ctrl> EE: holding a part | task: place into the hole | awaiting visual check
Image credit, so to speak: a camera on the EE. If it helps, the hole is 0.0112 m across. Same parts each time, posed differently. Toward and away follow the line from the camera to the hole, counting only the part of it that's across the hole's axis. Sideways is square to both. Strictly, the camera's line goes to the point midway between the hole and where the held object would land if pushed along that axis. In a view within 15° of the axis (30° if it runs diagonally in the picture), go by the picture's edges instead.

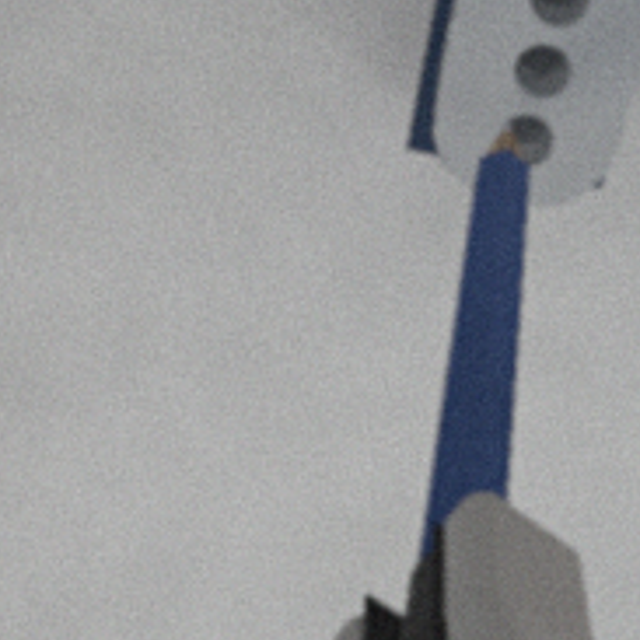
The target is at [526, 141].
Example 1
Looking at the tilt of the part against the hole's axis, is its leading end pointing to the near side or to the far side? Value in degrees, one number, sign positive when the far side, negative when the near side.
-3
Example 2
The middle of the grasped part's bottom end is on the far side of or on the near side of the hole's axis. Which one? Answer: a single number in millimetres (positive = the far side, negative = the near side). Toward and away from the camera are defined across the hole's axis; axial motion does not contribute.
-3.6
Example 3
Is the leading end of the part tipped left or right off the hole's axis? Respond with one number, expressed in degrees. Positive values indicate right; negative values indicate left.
3
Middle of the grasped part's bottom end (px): [507, 126]

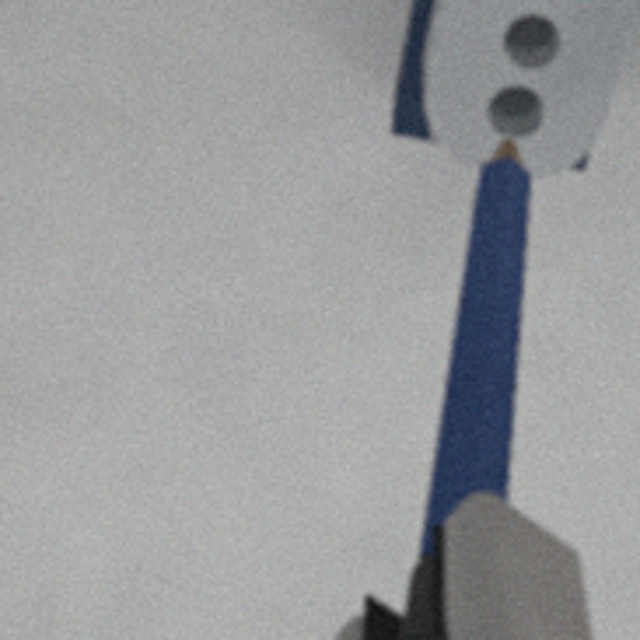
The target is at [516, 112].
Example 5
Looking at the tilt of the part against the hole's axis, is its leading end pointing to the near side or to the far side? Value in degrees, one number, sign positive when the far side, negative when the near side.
-5
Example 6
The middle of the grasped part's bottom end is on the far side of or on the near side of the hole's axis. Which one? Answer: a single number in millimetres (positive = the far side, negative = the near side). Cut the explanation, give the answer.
2.8
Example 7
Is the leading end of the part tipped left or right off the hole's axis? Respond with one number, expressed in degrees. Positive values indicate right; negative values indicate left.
7
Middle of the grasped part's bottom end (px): [509, 134]

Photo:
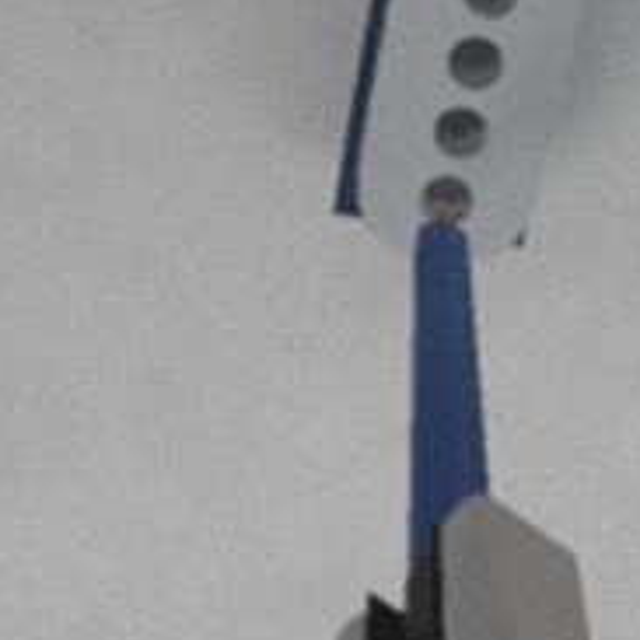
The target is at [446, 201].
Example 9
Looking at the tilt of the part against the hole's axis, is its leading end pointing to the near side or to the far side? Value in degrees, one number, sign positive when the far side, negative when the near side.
0
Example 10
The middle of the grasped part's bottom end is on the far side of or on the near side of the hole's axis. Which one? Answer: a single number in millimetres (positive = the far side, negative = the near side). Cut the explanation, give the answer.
-1.1
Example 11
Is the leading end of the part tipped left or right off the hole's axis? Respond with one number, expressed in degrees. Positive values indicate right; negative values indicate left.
0
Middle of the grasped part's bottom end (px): [439, 203]

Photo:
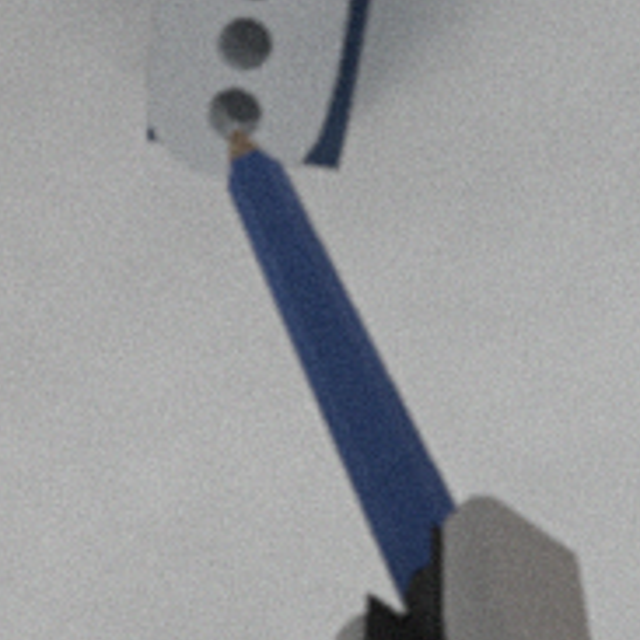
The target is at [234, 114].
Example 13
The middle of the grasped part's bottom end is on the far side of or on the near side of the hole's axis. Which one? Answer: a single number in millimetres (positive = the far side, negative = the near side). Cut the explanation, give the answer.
-2.0
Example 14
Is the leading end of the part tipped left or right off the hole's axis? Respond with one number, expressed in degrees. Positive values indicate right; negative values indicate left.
-20
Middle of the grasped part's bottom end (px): [230, 124]

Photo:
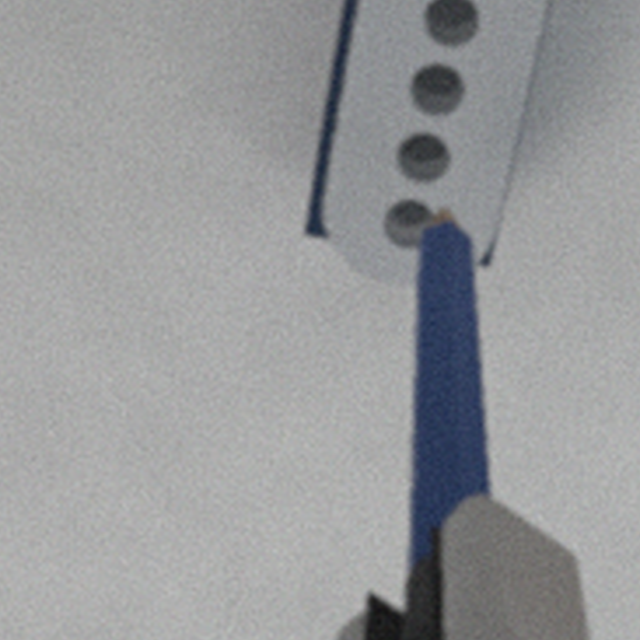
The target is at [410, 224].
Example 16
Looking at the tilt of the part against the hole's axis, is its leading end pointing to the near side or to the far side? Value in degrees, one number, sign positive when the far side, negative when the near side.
0
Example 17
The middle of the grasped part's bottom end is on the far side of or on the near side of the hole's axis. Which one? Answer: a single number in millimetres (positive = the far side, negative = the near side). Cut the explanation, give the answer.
-7.1
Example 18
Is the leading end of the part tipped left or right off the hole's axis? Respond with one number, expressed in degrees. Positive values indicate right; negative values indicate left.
0
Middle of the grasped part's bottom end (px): [444, 206]

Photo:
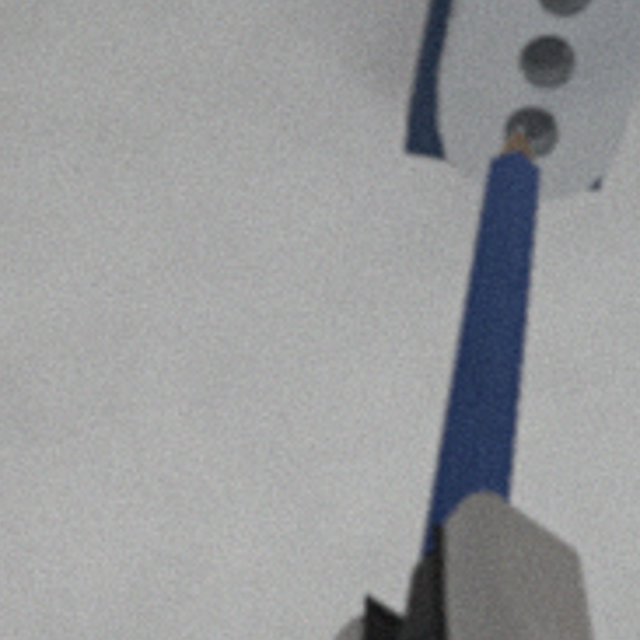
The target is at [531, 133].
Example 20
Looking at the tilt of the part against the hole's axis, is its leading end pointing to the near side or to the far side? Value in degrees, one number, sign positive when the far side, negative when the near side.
-5
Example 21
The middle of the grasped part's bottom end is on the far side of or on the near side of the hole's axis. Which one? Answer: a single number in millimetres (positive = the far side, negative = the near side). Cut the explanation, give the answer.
-2.1
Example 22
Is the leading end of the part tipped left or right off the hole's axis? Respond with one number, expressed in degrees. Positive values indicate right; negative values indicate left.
8
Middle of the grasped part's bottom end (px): [519, 127]
